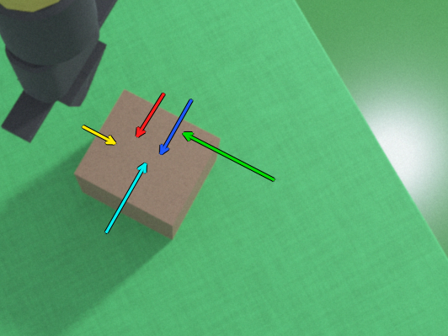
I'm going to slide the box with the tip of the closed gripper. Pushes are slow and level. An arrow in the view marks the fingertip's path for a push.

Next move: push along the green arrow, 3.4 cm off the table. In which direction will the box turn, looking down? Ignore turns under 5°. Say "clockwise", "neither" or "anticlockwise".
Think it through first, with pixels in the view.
The push goes from (273, 179) to (184, 133).
In the view, it goes mostly left.
The center of mass is at (148, 166).
The push's line passes above the center of mass.
Pushing left, above the center of mass, turns it counterclockwise.
Answer: anticlockwise
